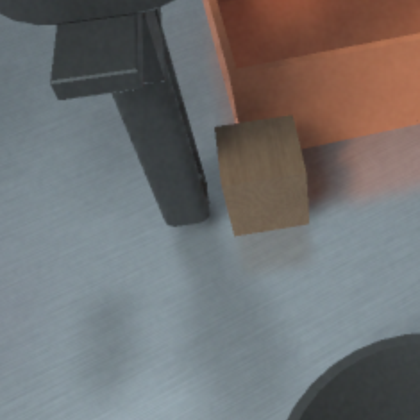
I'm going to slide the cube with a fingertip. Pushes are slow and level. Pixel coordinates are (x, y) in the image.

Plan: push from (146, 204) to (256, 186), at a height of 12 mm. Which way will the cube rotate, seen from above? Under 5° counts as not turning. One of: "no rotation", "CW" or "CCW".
no rotation
